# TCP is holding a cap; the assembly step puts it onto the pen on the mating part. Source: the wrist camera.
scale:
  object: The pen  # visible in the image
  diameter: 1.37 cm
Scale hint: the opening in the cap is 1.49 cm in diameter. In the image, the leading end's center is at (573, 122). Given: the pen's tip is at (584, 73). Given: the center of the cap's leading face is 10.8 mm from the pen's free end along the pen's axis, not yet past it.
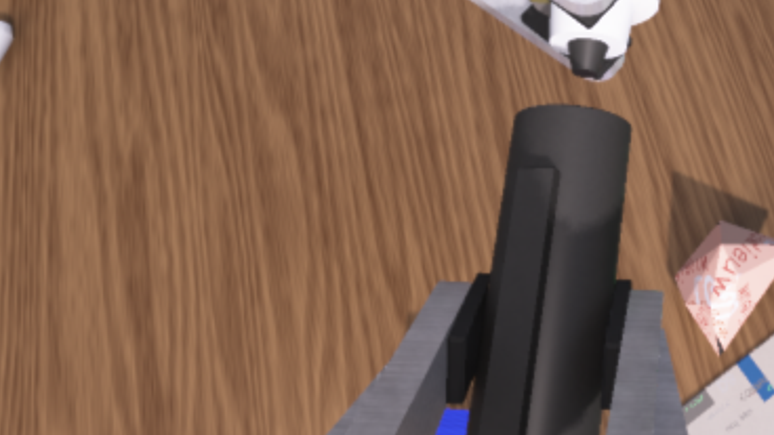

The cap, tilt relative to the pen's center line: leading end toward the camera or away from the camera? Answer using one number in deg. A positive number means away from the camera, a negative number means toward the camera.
0
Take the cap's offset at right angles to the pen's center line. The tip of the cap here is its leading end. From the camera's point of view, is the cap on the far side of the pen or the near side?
The near side
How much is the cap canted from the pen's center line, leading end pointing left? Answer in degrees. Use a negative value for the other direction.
-1
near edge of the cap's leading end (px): (575, 104)
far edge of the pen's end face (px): (584, 77)
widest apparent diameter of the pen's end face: 26 px
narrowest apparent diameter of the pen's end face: 8 px
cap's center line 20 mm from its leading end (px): (556, 257)
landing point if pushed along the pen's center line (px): (581, 54)
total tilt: 1°
